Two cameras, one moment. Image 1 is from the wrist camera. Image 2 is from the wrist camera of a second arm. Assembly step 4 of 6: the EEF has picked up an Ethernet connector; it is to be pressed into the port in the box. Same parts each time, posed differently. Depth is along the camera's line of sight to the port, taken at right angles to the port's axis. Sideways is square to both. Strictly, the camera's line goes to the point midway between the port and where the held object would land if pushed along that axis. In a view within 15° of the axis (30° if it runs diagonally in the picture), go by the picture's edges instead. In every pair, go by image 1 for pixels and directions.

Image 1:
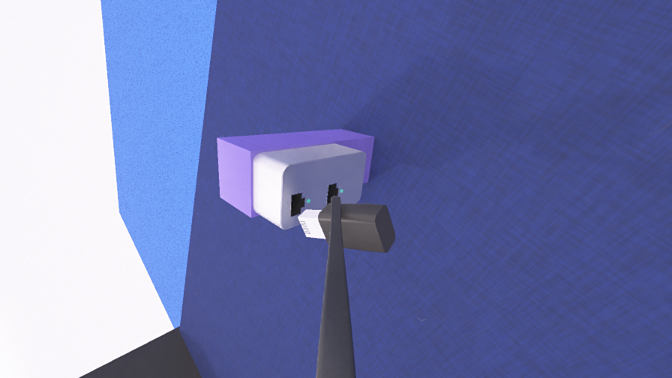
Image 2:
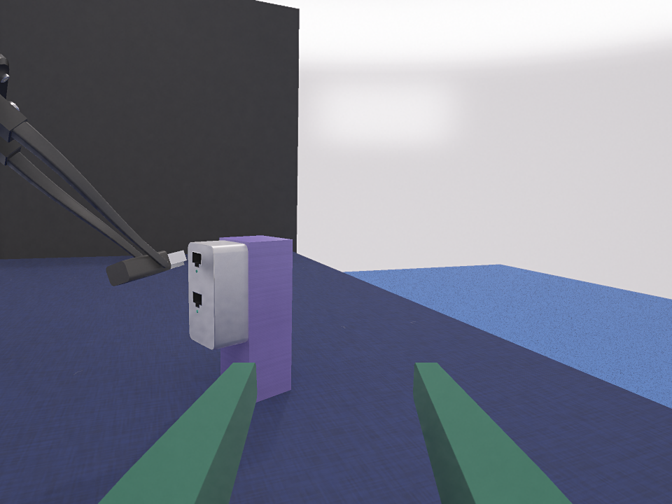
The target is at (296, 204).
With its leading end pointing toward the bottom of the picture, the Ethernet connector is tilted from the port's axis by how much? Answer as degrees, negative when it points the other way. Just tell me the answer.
18
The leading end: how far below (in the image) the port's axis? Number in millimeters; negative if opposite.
6
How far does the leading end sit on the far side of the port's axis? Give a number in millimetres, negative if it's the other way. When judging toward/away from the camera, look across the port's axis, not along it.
4

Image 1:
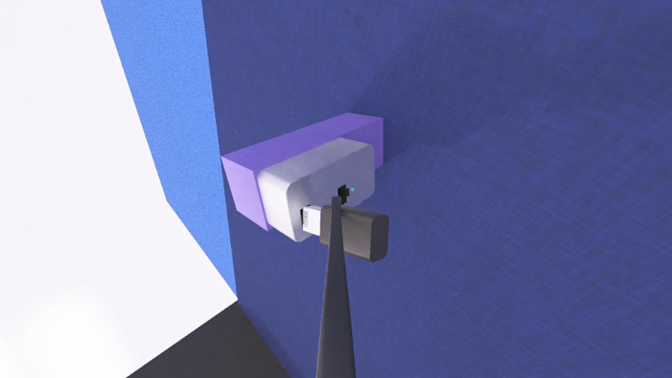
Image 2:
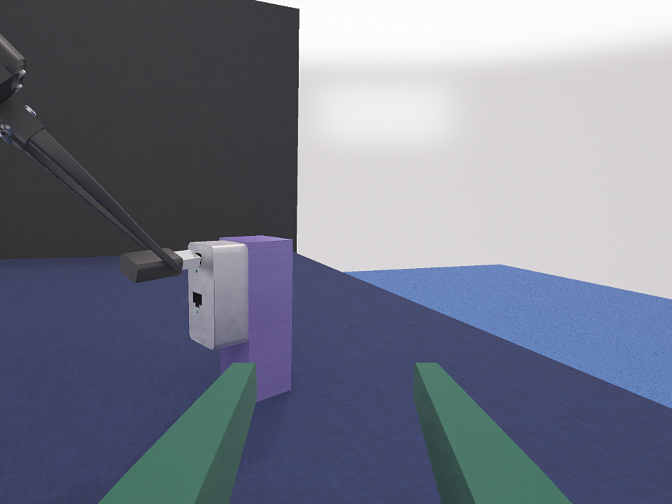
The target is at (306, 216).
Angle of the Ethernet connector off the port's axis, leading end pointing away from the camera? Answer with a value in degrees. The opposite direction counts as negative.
7
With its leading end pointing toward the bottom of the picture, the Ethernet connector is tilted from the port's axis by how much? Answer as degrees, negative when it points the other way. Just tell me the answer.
8
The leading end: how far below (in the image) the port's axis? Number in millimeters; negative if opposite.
0
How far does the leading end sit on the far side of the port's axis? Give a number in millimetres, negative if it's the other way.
0

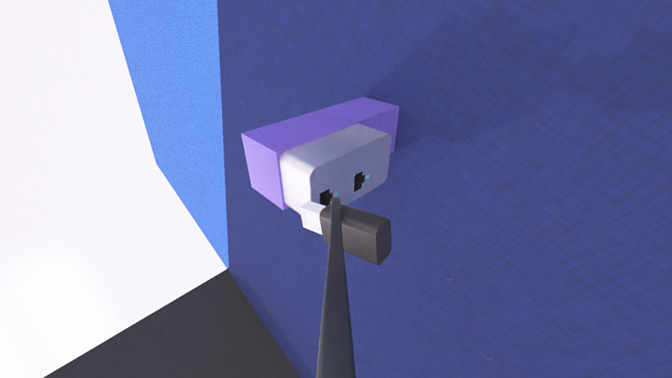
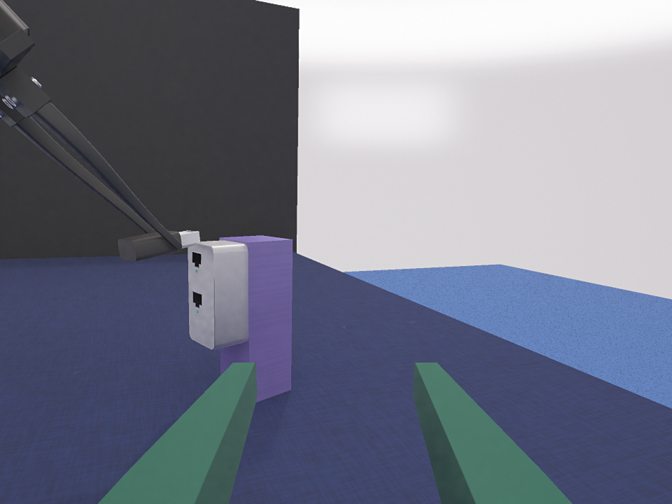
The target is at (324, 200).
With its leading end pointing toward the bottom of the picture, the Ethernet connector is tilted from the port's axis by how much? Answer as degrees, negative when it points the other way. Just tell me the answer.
11
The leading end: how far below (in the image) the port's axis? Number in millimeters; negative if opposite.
11
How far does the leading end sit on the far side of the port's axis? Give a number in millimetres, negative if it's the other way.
-9
